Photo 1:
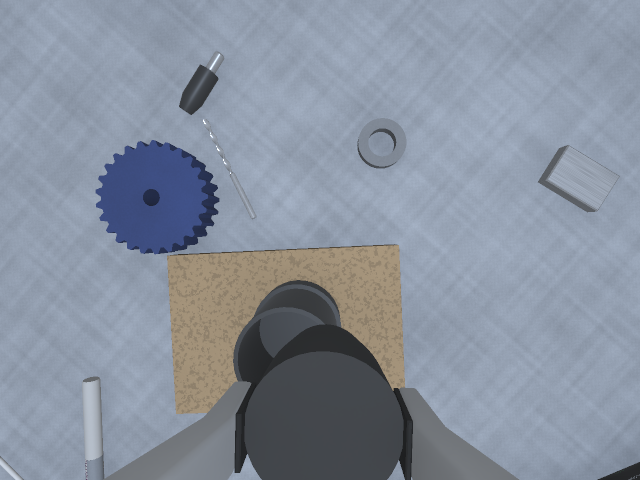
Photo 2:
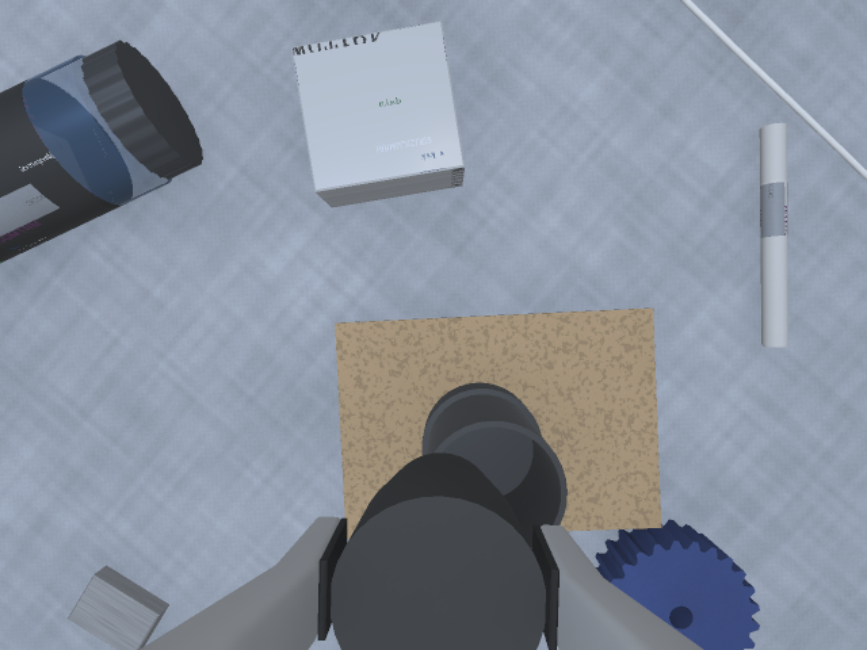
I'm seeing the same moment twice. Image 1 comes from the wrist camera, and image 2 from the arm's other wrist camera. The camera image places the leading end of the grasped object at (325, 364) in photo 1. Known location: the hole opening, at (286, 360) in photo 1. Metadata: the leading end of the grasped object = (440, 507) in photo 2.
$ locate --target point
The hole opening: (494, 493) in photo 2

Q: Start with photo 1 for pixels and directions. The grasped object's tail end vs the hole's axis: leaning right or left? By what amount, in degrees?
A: 0°

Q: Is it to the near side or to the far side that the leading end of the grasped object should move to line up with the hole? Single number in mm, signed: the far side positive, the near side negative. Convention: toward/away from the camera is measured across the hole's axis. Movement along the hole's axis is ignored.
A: 3.6

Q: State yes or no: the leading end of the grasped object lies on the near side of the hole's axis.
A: yes
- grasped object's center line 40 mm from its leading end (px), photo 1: (323, 428)
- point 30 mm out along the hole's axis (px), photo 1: (273, 399)
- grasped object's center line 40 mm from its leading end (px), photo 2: (437, 601)
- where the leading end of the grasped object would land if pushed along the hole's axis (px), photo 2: (440, 497)
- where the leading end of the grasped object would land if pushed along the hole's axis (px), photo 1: (325, 357)
